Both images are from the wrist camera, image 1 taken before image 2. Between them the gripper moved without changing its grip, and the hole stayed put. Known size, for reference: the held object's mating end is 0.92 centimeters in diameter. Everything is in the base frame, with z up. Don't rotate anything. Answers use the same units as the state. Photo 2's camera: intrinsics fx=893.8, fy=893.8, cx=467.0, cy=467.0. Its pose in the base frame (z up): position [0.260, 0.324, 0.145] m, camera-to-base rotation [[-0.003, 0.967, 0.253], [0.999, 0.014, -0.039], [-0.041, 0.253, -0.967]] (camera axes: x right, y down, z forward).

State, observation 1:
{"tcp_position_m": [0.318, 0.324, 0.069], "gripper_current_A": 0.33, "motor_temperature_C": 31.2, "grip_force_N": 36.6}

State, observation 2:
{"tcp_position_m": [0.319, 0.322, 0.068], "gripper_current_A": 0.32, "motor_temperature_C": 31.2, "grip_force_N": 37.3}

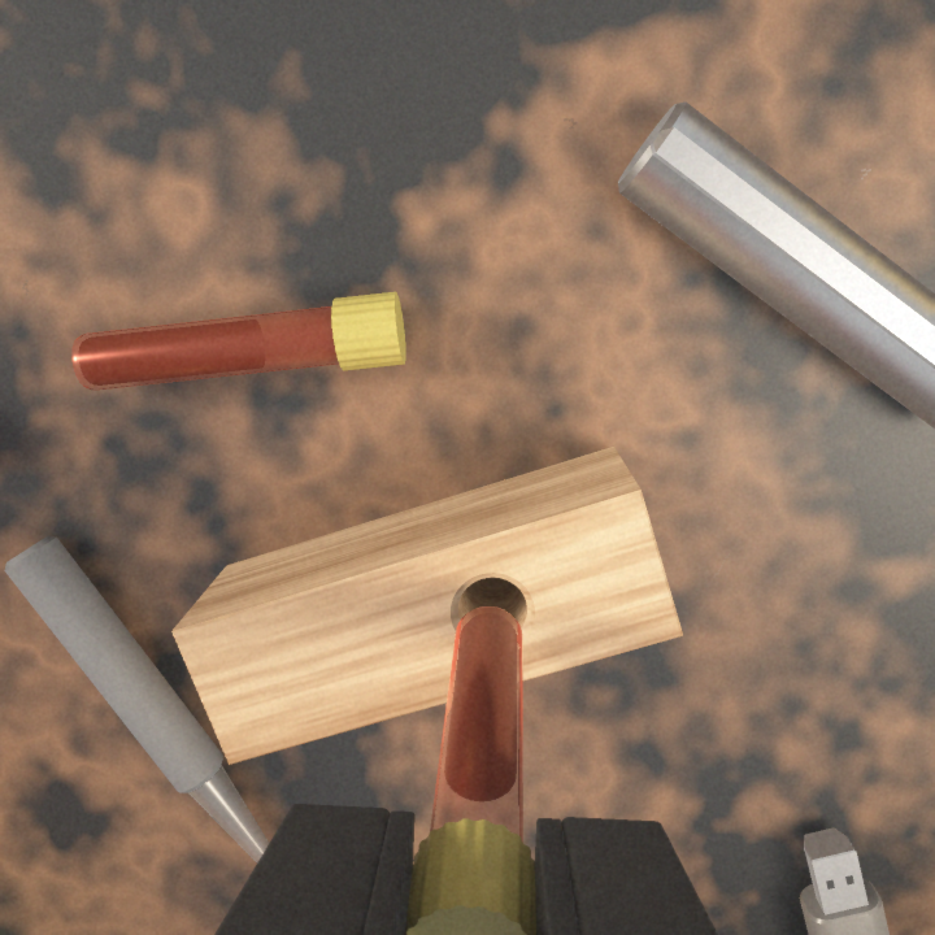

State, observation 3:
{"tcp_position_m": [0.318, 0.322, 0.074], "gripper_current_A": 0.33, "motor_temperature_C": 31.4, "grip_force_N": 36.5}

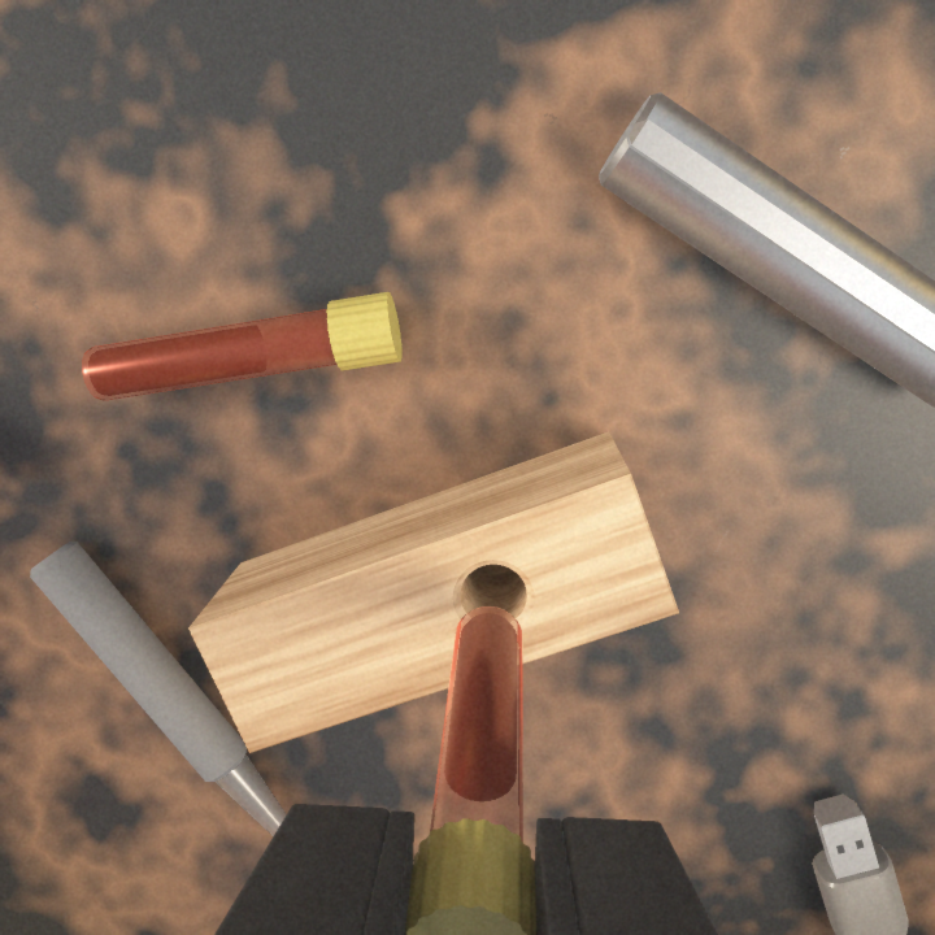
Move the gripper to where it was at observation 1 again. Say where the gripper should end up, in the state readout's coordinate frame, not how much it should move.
[0.318, 0.324, 0.069]
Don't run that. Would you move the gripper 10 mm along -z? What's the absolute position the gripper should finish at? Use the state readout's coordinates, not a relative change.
[0.318, 0.322, 0.064]
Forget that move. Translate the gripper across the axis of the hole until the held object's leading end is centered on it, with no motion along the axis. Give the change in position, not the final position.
[-0.001, 0.000, 0.000]
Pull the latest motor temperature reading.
31.4 C
